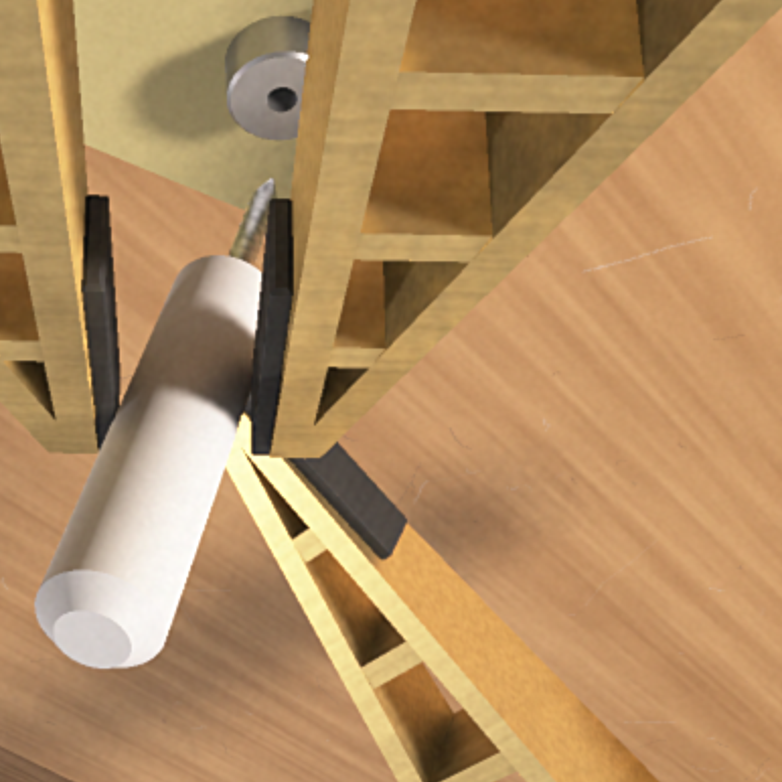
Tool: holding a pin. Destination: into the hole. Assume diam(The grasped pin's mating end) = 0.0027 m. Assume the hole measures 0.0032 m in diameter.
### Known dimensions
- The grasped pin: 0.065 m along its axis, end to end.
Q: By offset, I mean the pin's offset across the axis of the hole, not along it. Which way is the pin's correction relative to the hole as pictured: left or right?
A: Right
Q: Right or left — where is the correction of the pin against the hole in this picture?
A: Right
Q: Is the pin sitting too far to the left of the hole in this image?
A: Yes
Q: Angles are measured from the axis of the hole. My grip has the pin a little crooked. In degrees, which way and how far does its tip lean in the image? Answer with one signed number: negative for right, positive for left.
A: -13.2°
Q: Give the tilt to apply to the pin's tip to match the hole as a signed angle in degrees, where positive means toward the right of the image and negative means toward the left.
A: -13.2°
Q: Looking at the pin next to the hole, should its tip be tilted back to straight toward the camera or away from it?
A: Its tip should be tilted back toward the camera.
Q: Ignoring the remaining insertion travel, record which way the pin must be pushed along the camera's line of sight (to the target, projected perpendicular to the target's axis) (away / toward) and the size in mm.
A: Toward, 1.9 mm
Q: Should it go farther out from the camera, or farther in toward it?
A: Farther in toward the camera, 1.9 mm.
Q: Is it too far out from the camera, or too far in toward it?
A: Too far out from the camera, 1.9 mm.
